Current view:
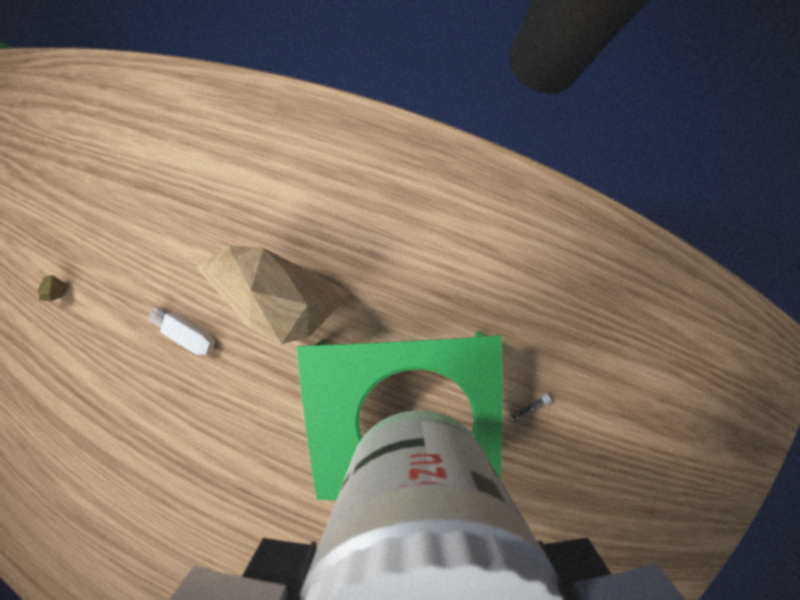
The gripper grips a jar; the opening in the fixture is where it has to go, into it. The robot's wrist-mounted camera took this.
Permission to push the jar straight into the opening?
Not yet. Tilt the jar's back end 6 degrees away from the camera, pivoting on its leading end. Move the jar 6 mm towards the camera. Then slide it straight in.
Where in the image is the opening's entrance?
(416, 425)
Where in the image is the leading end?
(418, 472)
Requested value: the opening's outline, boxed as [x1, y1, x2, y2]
[359, 370, 473, 474]
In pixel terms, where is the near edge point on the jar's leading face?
(415, 413)
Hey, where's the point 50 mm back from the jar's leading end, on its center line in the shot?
(423, 527)
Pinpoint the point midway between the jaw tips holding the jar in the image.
(427, 570)
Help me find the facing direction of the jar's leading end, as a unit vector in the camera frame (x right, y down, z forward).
[0.01, 0.06, 1.00]
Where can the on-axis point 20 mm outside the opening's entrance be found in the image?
(417, 439)
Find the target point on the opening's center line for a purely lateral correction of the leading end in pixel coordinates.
(418, 460)
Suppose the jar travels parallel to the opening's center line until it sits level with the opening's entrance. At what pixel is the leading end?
(416, 435)
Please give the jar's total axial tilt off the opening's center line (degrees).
6 degrees
